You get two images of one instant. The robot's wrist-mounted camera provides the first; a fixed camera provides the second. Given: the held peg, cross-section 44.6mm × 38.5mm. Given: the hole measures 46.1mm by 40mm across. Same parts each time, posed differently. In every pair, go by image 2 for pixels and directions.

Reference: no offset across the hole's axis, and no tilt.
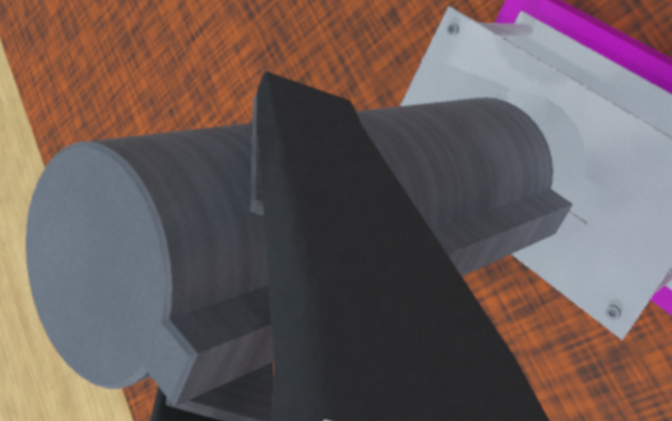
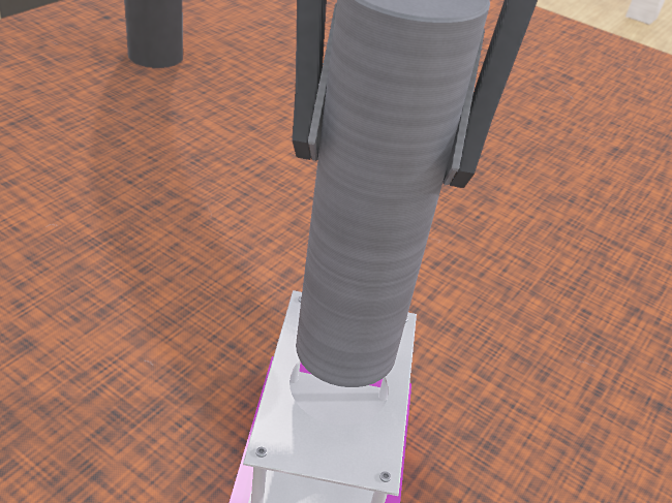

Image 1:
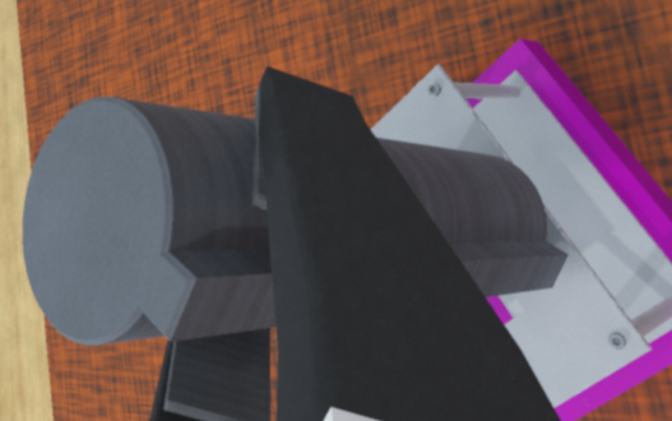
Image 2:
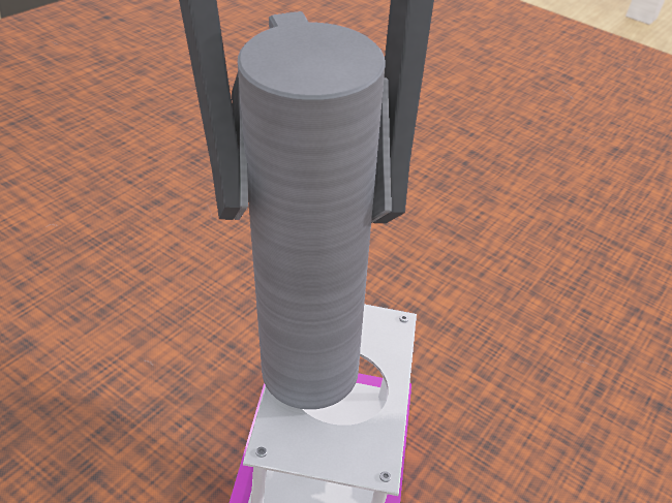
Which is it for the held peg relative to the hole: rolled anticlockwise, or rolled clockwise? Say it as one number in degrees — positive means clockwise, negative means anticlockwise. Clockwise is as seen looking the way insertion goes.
-27
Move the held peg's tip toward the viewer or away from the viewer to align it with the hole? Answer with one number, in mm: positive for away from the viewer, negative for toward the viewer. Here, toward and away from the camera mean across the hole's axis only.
-1.6
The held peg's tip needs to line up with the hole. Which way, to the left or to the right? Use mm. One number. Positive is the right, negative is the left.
12.4
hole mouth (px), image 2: (339, 384)
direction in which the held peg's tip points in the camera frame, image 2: [-0.02, 0.67, 0.75]

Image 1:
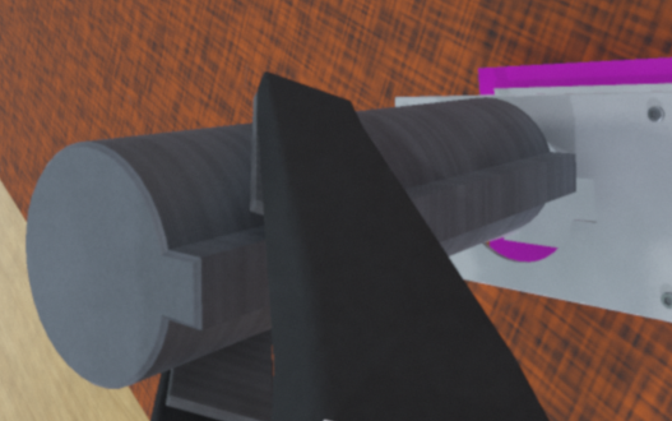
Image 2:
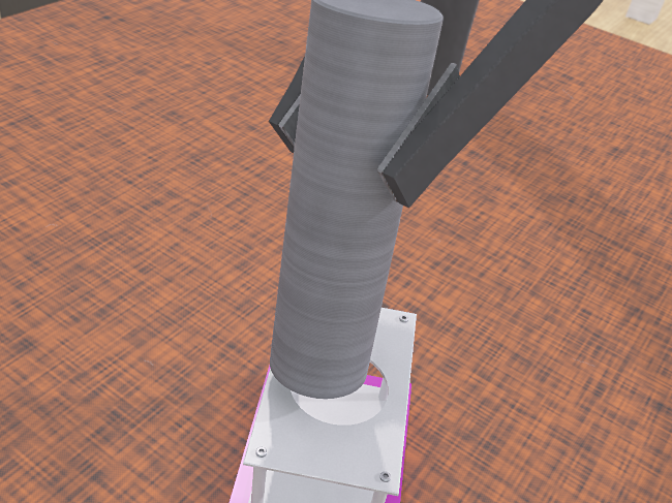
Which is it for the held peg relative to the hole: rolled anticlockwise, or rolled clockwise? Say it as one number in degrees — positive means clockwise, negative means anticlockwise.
3
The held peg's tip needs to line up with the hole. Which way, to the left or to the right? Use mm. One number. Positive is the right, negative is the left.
9.3
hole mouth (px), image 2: (339, 384)
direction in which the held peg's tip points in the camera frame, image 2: [-0.14, 0.82, 0.55]

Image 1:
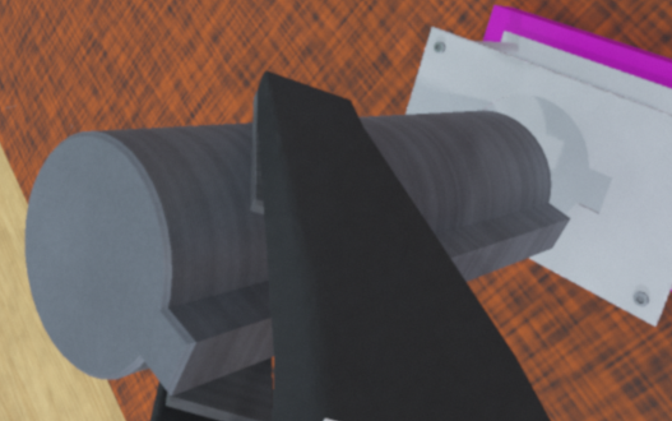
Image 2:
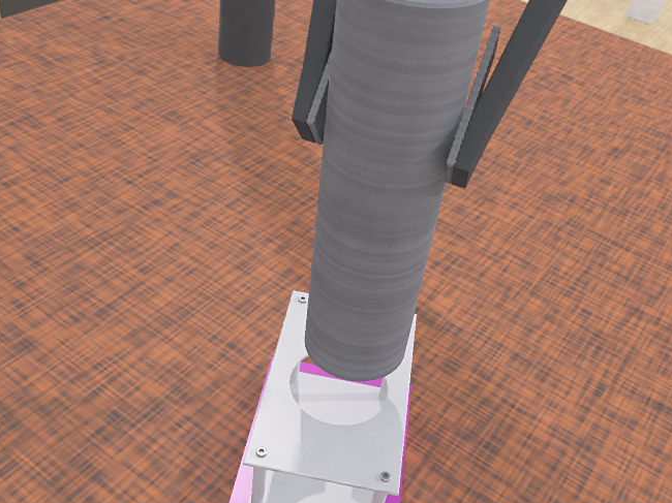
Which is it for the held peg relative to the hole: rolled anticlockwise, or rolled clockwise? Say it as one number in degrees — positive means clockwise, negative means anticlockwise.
10
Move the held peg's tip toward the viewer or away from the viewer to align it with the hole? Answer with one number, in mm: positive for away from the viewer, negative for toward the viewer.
-0.9
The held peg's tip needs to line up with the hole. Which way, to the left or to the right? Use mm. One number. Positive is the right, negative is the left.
-2.9
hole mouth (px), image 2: (339, 384)
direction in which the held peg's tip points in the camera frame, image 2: [-0.09, 0.71, 0.70]

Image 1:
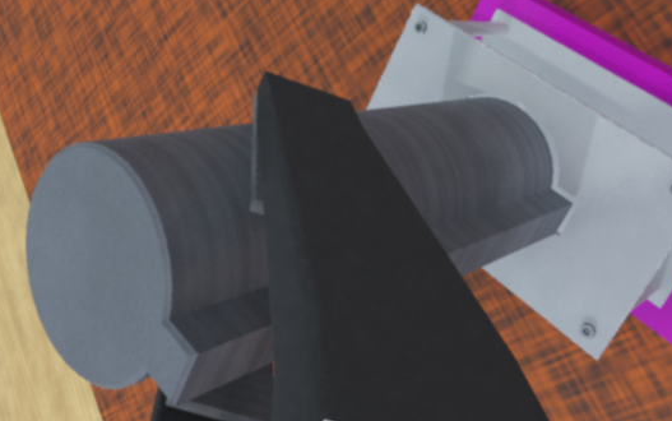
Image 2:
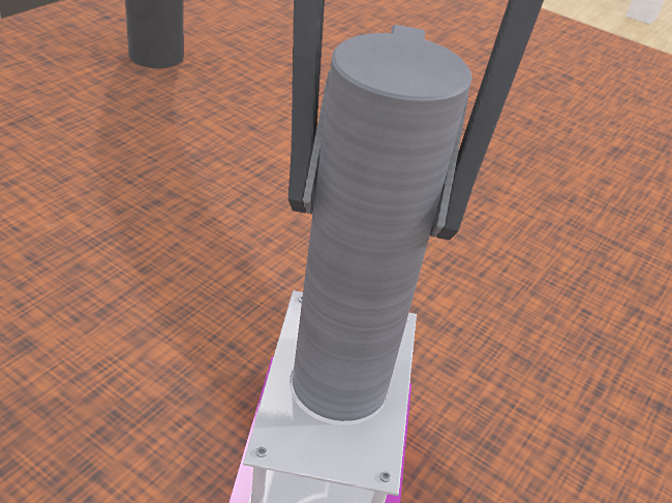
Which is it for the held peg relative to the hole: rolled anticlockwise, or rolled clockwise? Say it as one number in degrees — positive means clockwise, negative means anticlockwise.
0
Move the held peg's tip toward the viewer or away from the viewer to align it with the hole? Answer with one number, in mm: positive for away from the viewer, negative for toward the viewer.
0.0
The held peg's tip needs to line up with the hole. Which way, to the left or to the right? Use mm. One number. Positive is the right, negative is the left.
-0.3
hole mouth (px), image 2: (339, 384)
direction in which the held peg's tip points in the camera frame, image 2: [-0.11, 0.71, 0.69]
